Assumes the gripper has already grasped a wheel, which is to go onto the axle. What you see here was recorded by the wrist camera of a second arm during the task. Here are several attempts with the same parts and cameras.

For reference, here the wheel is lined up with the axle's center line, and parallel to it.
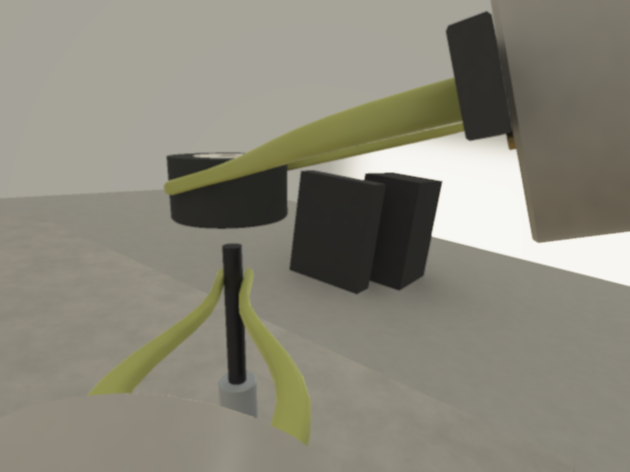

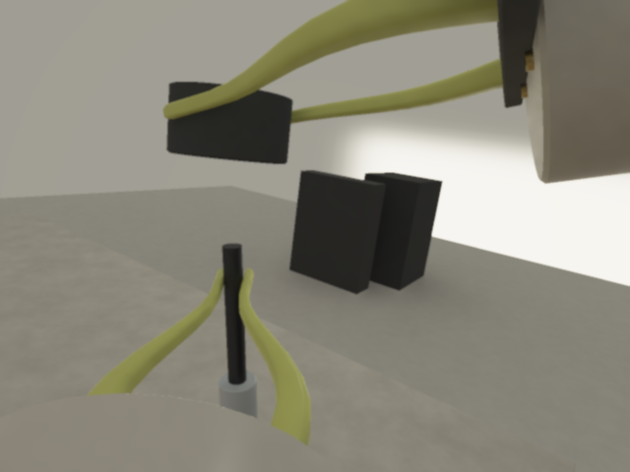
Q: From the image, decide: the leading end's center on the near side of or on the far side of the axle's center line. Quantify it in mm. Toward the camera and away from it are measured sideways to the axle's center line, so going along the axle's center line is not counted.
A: 0.0 mm
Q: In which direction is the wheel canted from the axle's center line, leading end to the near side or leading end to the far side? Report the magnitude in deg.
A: Near side, 2°

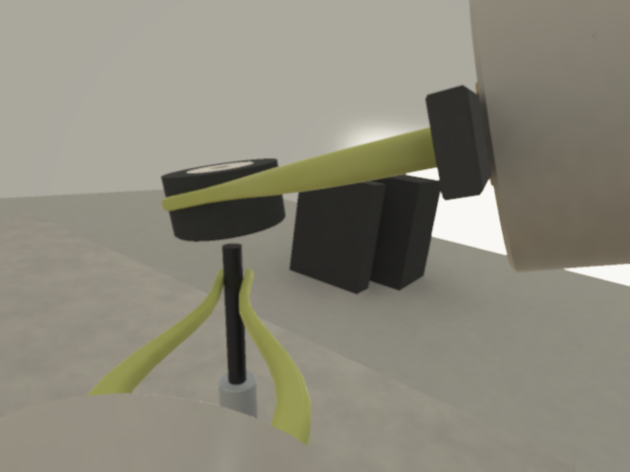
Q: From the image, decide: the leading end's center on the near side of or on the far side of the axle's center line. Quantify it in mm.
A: Far side, 3.3 mm

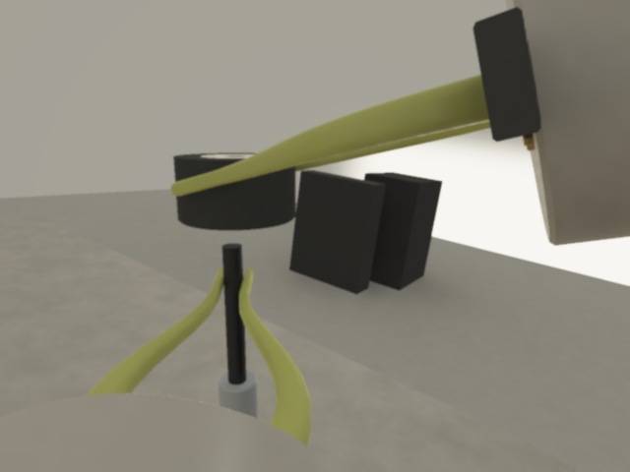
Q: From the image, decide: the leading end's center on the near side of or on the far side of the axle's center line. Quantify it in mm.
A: Near side, 2.6 mm
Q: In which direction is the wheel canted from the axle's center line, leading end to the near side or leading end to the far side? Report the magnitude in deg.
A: 0°

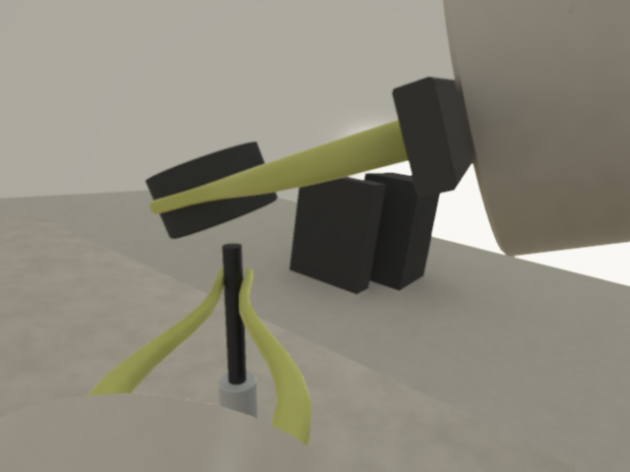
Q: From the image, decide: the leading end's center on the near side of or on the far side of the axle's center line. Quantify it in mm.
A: Far side, 1.2 mm
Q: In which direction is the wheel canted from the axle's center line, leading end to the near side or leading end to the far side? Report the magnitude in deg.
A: Near side, 8°

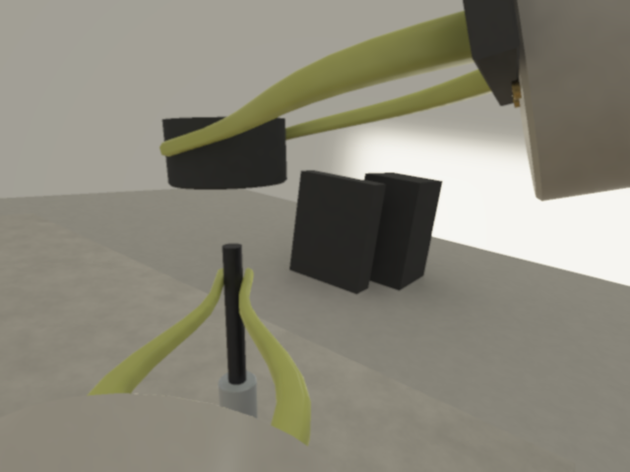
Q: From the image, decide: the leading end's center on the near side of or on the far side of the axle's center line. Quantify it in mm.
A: 0.0 mm
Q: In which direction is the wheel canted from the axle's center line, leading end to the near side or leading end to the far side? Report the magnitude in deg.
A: Near side, 1°

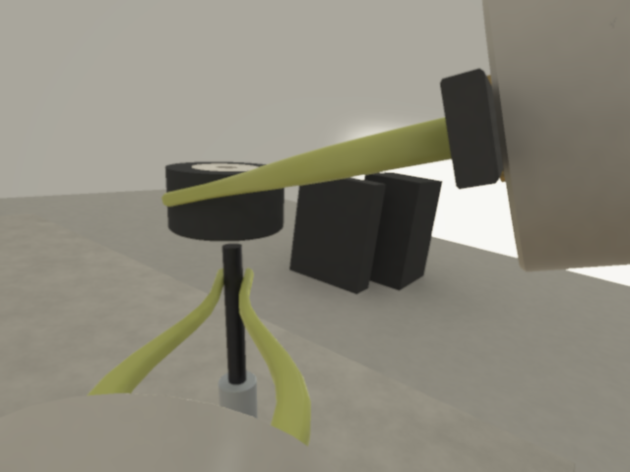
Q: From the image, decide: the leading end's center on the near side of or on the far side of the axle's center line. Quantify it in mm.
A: Far side, 1.1 mm
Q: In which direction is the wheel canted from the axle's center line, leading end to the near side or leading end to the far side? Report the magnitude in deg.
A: Far side, 1°

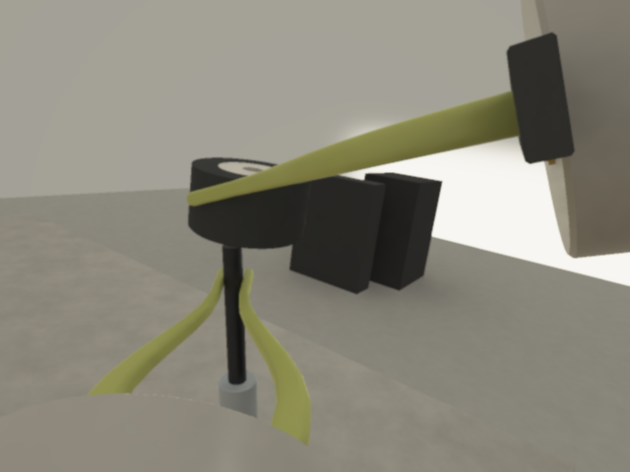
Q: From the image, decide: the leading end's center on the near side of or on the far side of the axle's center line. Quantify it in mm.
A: Near side, 2.7 mm
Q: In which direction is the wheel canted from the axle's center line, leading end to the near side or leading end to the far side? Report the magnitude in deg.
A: Far side, 5°
